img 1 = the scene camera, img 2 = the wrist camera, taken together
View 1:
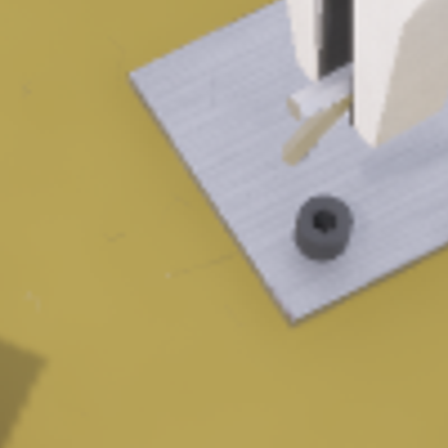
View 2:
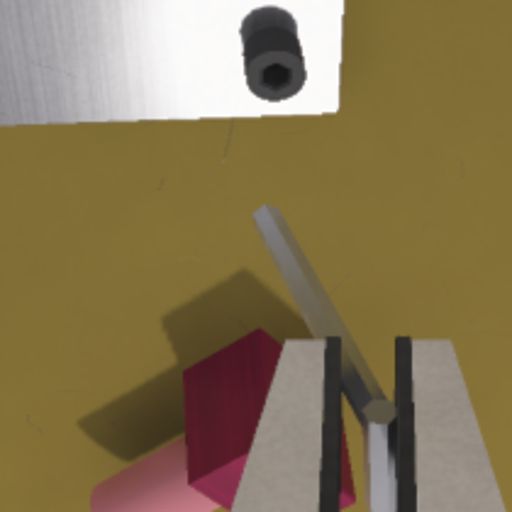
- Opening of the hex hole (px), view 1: (325, 219)
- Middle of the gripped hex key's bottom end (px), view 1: (292, 155)
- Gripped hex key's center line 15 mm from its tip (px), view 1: (321, 123)
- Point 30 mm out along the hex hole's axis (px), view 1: (345, 130)
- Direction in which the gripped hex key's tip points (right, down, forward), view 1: [-0.17, 0.25, 0.95]
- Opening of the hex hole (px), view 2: (276, 76)
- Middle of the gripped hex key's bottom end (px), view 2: (265, 215)
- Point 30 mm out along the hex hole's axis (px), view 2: (297, 216)
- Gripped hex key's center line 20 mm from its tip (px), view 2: (316, 308)
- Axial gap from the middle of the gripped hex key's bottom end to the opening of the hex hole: 2.2 cm
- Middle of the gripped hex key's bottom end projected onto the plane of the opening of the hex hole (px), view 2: (252, 113)
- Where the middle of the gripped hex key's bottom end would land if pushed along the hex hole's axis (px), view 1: (279, 220)
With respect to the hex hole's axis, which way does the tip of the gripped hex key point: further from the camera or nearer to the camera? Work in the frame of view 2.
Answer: Further
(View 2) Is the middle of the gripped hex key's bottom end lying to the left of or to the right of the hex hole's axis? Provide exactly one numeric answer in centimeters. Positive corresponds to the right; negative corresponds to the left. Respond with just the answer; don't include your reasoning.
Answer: -0.4
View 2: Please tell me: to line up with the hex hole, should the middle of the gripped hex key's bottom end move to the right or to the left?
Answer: Right
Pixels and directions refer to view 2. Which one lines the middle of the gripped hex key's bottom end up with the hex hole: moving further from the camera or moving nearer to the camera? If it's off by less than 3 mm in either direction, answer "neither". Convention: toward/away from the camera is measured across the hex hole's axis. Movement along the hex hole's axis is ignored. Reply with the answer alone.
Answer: Nearer
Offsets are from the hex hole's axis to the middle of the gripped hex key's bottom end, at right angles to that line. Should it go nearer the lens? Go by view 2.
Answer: Yes
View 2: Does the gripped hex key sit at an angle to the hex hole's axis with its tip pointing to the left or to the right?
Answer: Left
